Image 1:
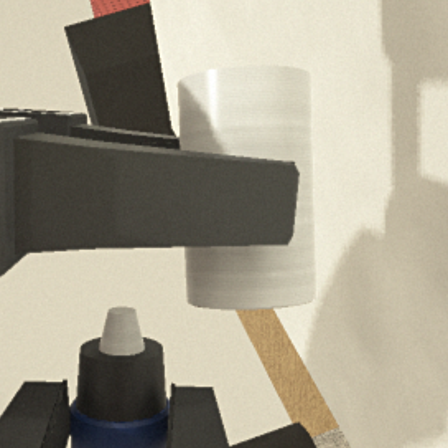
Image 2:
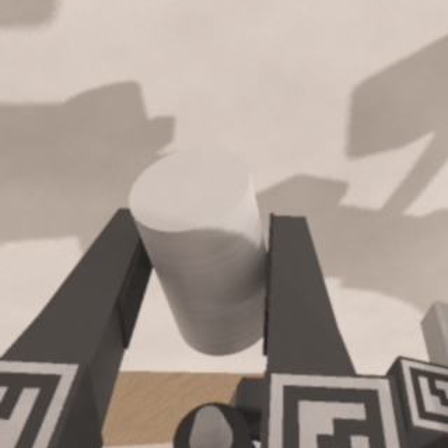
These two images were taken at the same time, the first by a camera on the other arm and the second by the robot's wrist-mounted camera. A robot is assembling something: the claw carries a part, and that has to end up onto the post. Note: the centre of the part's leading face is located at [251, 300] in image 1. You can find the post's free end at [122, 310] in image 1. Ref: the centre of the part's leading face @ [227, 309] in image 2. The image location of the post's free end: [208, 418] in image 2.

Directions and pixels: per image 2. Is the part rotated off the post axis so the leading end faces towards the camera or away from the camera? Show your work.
Leading end at [227, 309]
30 mm back along its center line: [195, 205]
If it were straight, that would be at [217, 196]
The difference has a component of 4.9 px towards the camera
At about 3.63 px/mm, that's 4.9 / 3.63 = 1.3 mm
Its back end leans asin(1.3 / 30) = 2° that way, so its leading end points away from the camera
So: away
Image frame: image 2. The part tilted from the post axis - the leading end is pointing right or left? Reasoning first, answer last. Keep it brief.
Leading end at [227, 309]
30 mm back along its center line: [195, 205]
If it were straight, that would be at [217, 196]
The difference has a component of 22.6 px left
At about 5.72 px/mm, that's 22.6 / 5.72 = 4.0 mm
Its back end leans asin(4.0 / 30) = 8° that way, so its leading end points right
So: right
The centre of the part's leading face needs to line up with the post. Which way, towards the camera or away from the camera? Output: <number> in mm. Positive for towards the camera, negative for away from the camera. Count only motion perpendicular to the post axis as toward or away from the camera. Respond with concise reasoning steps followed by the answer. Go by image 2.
Image 2: leading end at [227, 309], post at [208, 418]
Image 1: leading end at [251, 300], post at [122, 310]
Let g be the gap along the axis, d the offset away from image 2's camera, and s the offset to the right in image 2
s ≈ 5.7 mm
In image 2 it looks 18.6 mm out along the axis: 0.51 g + 0.86 d - 0.04 s = 18.6
In image 1 it looks 1.6 mm out along the axis: 0.96 g + 0.03 d - 0.27 s = 1.6
Solving: g = 2.6 mm, d = 20.3 mm
So: 20.3
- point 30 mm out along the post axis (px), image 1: [123, 123]
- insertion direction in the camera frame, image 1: [-0.03, 0.98, 0.21]
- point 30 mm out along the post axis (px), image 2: [192, 302]
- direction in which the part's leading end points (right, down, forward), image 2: [0.13, 0.82, 0.56]
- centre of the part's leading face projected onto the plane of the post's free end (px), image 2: [228, 318]
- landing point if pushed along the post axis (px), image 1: [250, 316]
